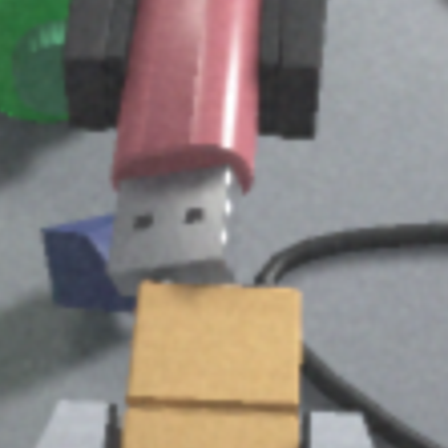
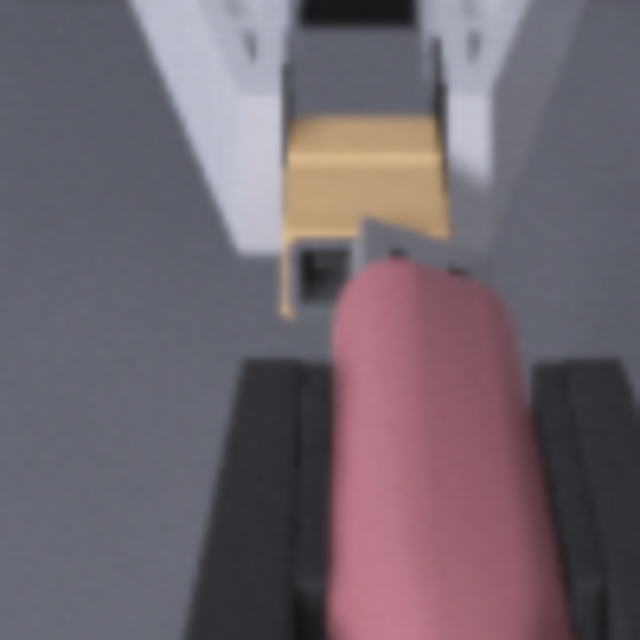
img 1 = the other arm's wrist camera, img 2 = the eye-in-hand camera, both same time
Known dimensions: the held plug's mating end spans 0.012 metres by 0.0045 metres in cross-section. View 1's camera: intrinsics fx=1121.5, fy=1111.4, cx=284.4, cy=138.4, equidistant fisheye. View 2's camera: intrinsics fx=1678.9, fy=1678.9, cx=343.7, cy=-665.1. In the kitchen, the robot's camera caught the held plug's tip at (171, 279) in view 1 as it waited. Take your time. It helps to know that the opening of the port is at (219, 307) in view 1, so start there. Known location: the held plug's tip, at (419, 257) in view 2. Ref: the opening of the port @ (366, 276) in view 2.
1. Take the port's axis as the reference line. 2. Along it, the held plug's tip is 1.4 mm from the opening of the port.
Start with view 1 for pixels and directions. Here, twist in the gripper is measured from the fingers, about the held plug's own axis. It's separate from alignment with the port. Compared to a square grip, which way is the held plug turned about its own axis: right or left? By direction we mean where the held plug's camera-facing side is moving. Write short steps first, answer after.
Across its tip, its midline runs from (113, 286) to (231, 272)
Square in the fingers, that would run from (109, 276) to (233, 282)
So it's rolled about 17° left
Answer: Left
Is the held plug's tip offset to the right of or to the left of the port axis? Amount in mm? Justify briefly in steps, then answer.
Tip at (171, 279), port at (219, 307)
Gap along the axis ≈ 1.4 mm
Pushed straight in, it lands at (170, 290)
Its miss has a component of 50.3 px left
Scale that way ≈ 10.4 px/mm
Offset = 50.3 / 10.4 = 4.8 mm
Answer: Left, 4.8 mm
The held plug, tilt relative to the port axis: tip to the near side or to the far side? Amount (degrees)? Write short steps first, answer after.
Tip at (171, 279)
30 mm back along its center line: (193, 62)
If it were straight, that would be at (192, 73)
The difference has a component of 11.4 px to the near side
At about 6.51 px/mm, that's 11.4 / 6.51 = 1.8 mm
Its rear end leans asin(1.8 / 30) = 3° that way, so its tip points to the far side
Answer: Far side, 3°
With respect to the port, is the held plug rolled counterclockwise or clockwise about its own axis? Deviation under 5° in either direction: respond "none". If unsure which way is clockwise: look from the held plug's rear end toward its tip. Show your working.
Across its tip, its midline runs from (113, 286) to (231, 272)
Matched to the port, that would run from (109, 276) to (233, 282)
So it's rolled about 17° clockwise
Answer: Clockwise
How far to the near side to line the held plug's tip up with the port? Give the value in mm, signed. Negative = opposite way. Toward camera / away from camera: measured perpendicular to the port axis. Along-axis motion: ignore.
-2.1
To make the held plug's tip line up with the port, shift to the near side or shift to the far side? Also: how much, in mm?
Far side, 2.1 mm
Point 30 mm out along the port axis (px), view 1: (232, 98)
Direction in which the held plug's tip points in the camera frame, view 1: [-0.02, 0.74, -0.67]
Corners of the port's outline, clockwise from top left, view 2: (297, 249), (435, 249), (435, 303), (297, 303)
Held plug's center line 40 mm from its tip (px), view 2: (443, 558)
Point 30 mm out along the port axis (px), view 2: (371, 510)
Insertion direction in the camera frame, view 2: [0.00, 0.00, 1.00]
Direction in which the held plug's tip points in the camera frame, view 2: [0.01, 0.06, 1.00]
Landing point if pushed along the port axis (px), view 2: (418, 249)
